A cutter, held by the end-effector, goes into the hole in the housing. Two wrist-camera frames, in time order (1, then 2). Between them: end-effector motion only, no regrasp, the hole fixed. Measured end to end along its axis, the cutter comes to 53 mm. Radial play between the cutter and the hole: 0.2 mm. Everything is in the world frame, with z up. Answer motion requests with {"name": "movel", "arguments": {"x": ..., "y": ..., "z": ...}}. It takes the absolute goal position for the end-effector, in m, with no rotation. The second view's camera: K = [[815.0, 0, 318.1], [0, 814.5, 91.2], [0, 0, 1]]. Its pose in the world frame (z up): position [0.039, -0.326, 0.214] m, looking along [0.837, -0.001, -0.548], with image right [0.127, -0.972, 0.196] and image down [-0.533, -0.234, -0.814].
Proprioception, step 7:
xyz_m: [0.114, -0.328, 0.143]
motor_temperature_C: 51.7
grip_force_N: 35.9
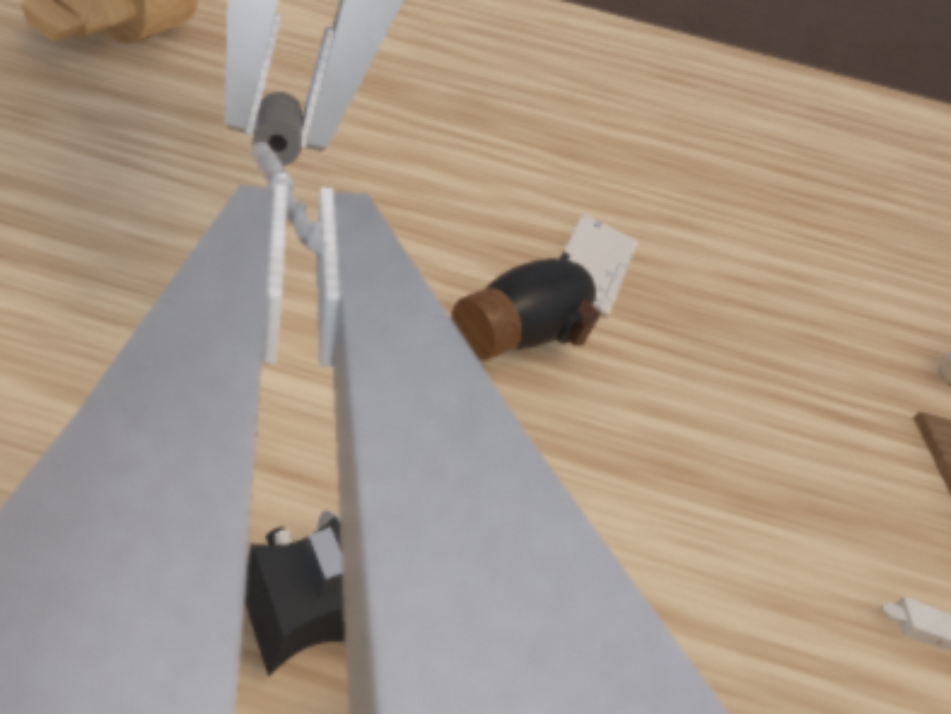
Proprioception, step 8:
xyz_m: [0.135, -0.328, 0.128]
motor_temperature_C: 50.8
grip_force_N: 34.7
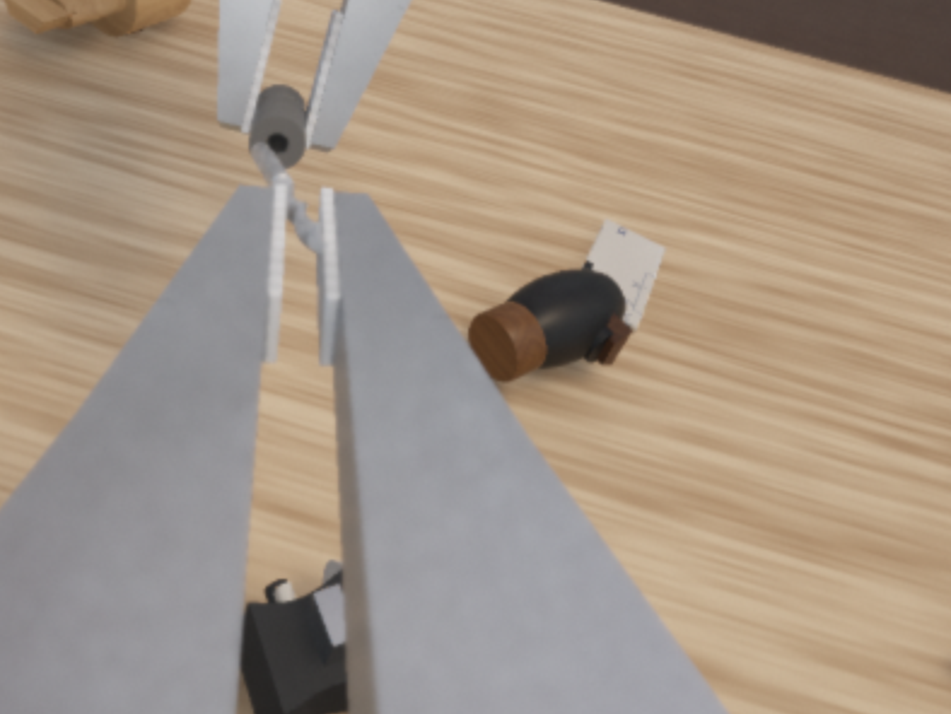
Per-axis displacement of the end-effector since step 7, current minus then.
[0.021, 0.000, -0.015]

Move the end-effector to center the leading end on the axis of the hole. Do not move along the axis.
{"name": "movel", "arguments": {"x": 0.135, "y": -0.331, "z": 0.129}}
